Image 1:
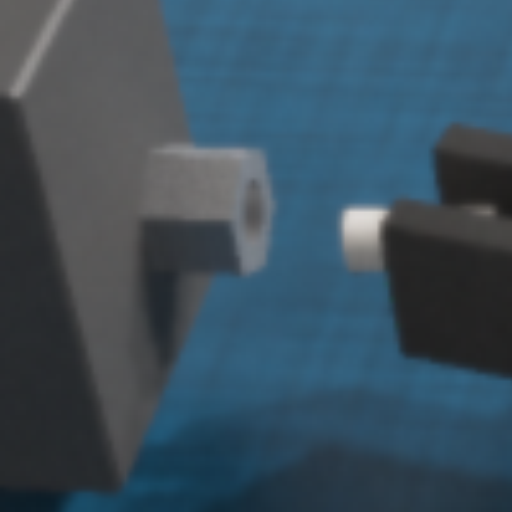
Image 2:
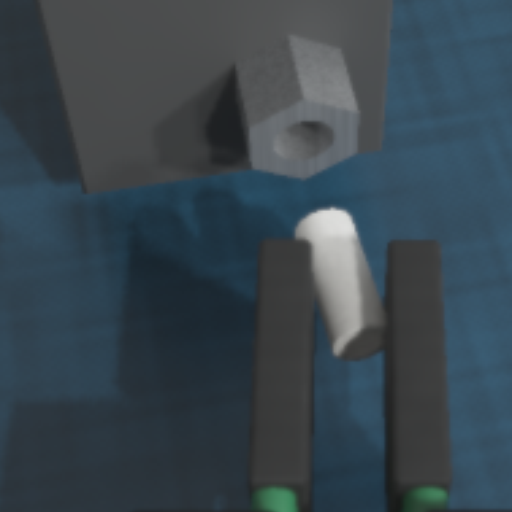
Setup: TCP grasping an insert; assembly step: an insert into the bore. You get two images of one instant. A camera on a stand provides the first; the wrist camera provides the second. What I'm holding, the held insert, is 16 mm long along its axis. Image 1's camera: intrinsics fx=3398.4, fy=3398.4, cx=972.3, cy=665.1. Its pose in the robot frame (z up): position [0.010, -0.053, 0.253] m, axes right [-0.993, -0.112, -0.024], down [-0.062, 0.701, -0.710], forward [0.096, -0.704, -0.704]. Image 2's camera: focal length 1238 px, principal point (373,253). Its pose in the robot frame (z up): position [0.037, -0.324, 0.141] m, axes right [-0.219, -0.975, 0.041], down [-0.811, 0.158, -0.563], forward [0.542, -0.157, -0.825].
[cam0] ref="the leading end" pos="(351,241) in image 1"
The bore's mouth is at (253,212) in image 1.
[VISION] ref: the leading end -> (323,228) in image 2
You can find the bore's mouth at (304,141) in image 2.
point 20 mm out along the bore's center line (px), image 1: (432,221)
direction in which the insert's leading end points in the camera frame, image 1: [-1.00, 0.01, 0.07]
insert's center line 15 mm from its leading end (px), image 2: (359,334)
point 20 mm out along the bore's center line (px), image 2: (339,281)
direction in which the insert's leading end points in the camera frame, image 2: [-0.29, -0.78, 0.56]
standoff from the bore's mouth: 10 mm
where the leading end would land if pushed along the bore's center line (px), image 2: (306,159)
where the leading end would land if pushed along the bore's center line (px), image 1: (259,237)
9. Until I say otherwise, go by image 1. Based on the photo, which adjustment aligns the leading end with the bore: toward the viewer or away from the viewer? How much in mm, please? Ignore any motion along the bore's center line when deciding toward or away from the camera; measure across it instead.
toward, 2 mm
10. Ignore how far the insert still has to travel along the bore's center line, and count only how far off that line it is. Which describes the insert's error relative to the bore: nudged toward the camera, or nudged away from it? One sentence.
It's nudged away from the camera.
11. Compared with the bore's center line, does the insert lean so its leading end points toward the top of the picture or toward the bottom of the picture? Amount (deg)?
down, 4 degrees
